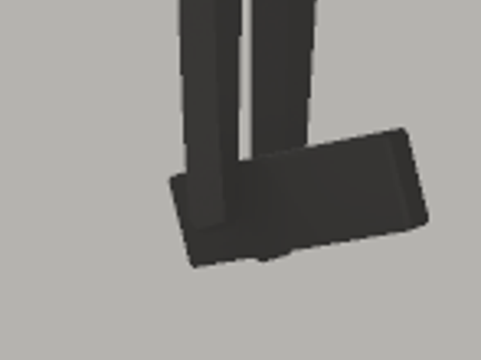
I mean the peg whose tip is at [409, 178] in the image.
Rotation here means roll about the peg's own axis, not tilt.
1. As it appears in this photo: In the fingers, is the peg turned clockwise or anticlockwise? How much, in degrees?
Anticlockwise, 31 degrees
